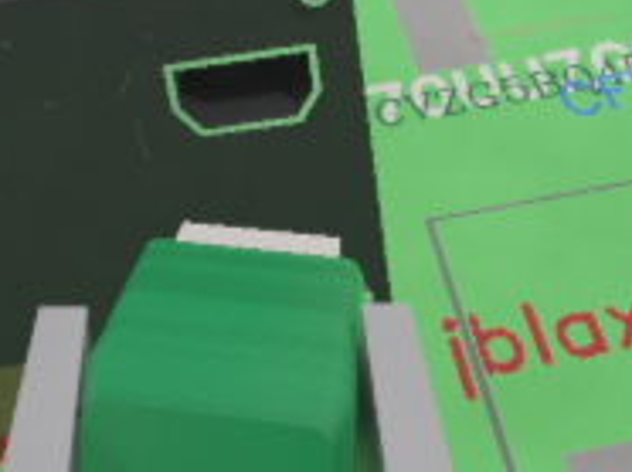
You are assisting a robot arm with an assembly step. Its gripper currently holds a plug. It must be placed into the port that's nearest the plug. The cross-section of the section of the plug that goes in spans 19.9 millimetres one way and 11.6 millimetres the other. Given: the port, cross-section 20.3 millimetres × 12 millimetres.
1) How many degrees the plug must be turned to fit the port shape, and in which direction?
7.7° counterclockwise

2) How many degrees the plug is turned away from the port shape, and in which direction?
7.7° clockwise

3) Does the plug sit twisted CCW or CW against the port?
It sits twisted 7.7° CW.

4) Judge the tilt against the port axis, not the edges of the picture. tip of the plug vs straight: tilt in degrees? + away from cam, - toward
+26.5°

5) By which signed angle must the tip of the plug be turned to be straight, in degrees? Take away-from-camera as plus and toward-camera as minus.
-26.5°

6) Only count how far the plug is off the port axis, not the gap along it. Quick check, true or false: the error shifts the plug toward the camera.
False

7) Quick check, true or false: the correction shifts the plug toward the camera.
True

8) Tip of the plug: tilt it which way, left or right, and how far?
10.0° to the left
